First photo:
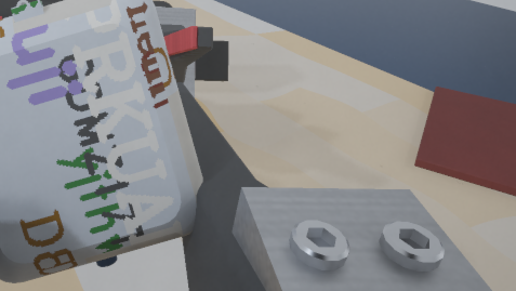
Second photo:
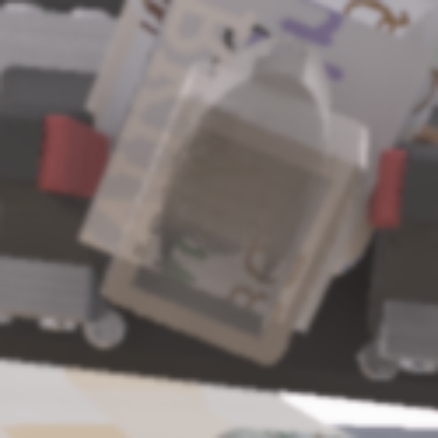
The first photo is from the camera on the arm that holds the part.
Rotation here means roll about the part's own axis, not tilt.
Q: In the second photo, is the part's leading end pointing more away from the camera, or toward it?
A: toward

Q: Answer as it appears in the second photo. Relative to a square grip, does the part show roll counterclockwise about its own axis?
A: no

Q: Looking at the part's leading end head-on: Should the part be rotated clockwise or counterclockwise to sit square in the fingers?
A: counterclockwise
